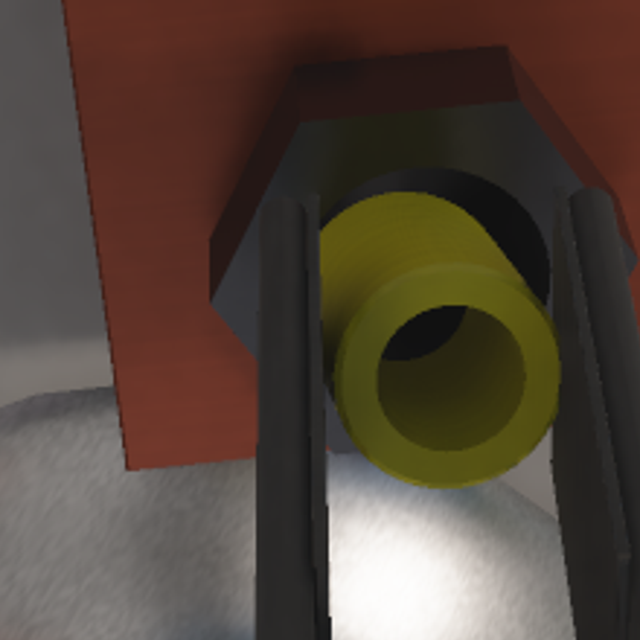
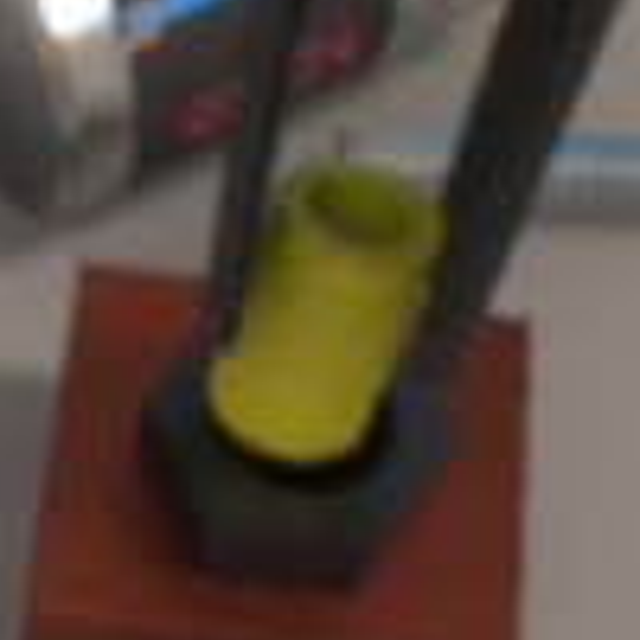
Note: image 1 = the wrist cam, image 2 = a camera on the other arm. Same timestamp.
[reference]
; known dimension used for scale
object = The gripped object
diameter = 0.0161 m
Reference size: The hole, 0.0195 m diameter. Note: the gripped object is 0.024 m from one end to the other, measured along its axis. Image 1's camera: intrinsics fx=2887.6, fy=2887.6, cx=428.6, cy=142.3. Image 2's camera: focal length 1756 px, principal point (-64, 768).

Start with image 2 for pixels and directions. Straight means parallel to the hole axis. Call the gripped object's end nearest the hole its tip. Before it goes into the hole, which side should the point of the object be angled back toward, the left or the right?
It should be angled back toward the right.

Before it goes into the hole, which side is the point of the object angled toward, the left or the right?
It's angled toward the left.

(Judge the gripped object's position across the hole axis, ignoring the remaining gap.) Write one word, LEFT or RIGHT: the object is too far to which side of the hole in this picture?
LEFT

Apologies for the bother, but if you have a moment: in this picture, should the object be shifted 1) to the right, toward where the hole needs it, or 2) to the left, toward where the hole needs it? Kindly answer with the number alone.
1

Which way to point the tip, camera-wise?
Away from the camera.

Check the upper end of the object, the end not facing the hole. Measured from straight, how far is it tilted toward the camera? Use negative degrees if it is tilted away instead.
-13°

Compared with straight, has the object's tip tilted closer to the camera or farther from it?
Closer to the camera.
